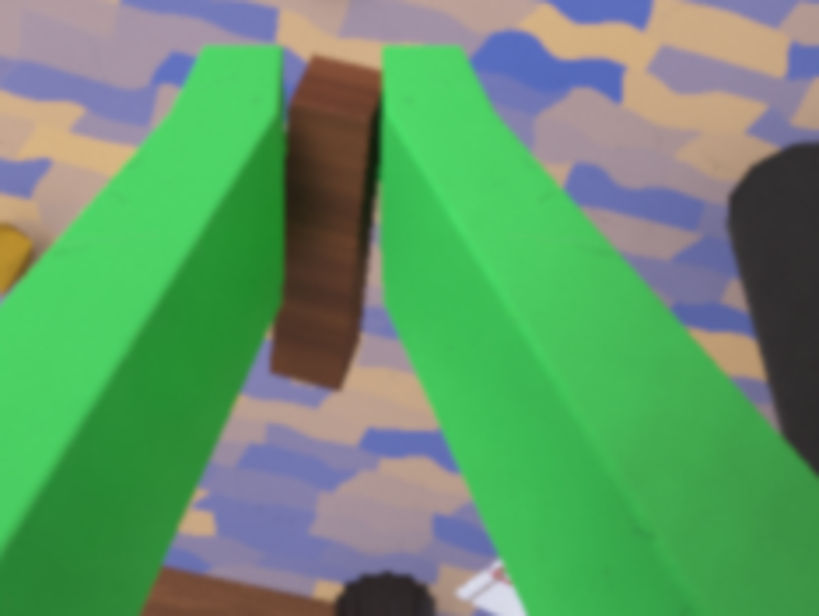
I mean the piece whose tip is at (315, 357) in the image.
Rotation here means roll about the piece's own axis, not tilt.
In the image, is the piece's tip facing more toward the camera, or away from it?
away
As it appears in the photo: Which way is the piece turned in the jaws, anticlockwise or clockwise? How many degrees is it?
16 degrees clockwise
